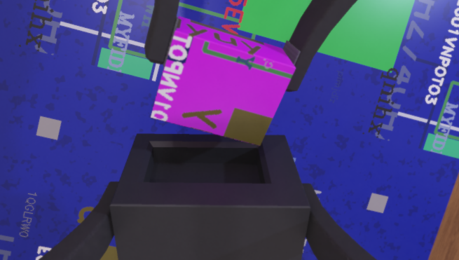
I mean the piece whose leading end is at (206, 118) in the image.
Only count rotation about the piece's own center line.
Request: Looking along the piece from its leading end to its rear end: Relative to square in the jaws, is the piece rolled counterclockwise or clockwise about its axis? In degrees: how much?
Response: 10.6° counterclockwise
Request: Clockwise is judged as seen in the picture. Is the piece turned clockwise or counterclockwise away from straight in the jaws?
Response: clockwise
